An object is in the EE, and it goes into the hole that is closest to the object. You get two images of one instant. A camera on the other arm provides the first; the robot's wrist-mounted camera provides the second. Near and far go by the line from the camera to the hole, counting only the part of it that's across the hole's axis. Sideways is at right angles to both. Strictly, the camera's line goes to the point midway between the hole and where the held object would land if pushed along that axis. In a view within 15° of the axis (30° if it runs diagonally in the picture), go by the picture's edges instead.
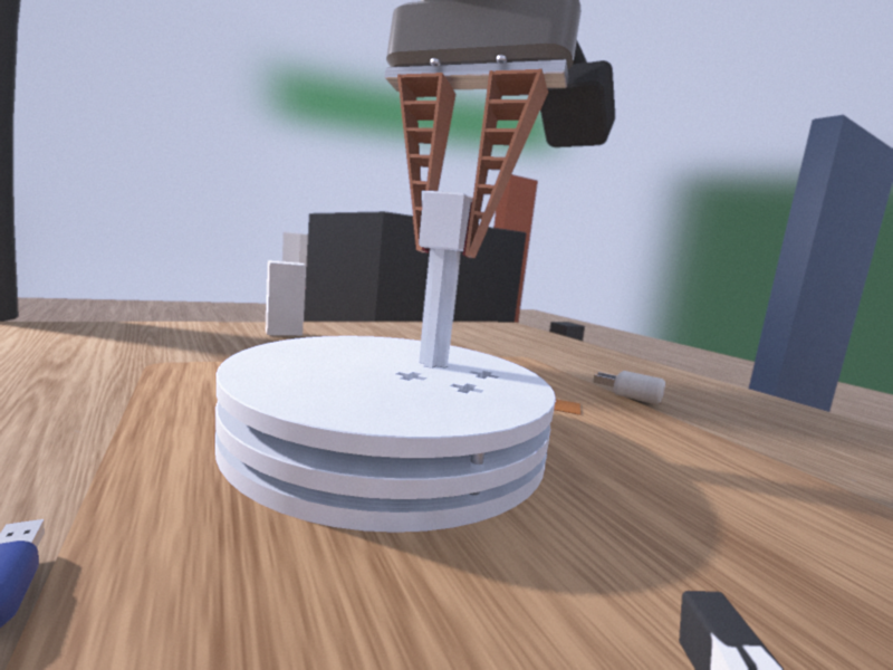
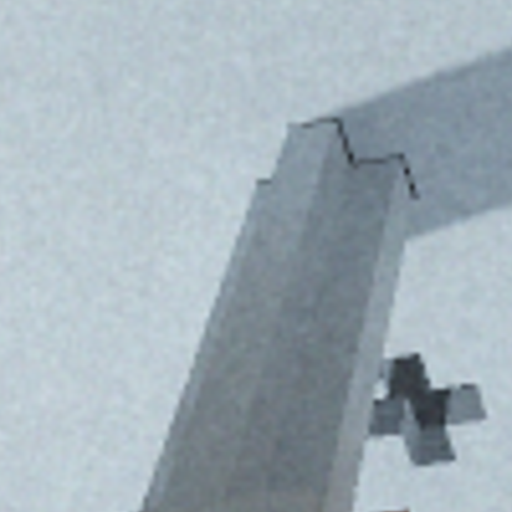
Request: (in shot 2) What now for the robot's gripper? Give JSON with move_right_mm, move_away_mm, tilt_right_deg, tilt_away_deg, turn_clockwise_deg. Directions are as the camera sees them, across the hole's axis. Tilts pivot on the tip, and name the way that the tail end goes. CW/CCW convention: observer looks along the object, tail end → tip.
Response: {"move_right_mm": 0.2, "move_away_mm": -0.1, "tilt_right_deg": 0, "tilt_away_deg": 0, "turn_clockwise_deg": 0}
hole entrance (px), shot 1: (433, 364)
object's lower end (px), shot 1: (433, 364)
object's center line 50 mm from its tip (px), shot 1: (443, 270)
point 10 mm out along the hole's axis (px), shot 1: (435, 346)
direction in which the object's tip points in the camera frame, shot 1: [-0.11, 0.98, 0.18]
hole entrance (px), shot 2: (337, 190)
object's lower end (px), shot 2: (335, 191)
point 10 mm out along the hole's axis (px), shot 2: (323, 241)
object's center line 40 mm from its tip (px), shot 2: (269, 431)
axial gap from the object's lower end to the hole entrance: 0 mm
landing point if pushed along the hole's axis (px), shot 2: (335, 190)
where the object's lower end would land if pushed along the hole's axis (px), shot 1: (433, 364)
